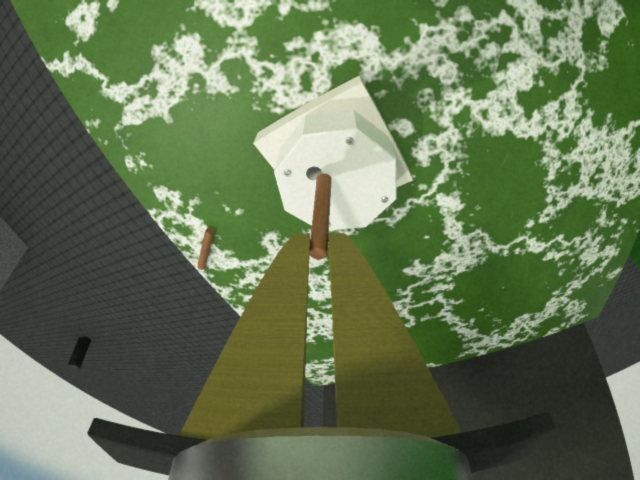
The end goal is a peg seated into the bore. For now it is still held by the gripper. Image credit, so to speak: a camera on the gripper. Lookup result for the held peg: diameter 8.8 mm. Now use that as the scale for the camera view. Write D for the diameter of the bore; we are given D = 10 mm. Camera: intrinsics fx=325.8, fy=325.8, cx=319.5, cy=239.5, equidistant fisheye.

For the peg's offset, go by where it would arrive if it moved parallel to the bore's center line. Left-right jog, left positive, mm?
5.9 mm
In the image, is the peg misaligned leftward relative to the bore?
No
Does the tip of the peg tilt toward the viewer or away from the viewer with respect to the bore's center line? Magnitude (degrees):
Toward, 8°
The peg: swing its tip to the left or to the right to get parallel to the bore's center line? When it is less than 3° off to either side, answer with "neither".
neither
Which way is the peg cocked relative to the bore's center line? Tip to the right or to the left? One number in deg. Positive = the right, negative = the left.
2
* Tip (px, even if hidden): (324, 178)
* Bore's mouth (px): (314, 173)
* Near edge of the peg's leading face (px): (324, 173)
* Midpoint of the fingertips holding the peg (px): (319, 236)
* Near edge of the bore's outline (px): (314, 166)
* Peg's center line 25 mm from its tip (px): (321, 209)
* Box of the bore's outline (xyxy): [305, 166, 322, 180]
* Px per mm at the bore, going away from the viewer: 1.4
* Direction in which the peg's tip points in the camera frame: [0.06, -0.79, 0.62]
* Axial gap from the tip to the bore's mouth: 5.5 mm
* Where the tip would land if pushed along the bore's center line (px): (324, 173)
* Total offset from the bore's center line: 5.9 mm
